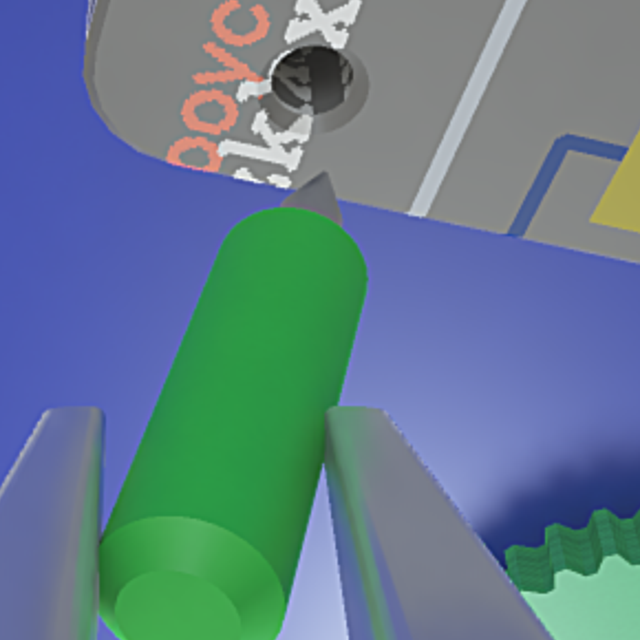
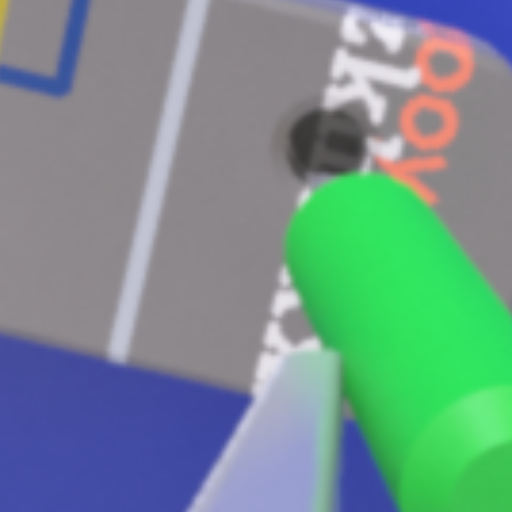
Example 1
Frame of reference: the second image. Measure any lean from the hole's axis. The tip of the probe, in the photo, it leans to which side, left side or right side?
left
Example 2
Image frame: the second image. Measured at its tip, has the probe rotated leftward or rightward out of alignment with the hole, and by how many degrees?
Leftward, 13°
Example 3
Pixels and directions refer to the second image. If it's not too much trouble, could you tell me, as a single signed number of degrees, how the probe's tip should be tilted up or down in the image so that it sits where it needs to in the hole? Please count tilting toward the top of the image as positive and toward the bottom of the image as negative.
-9°
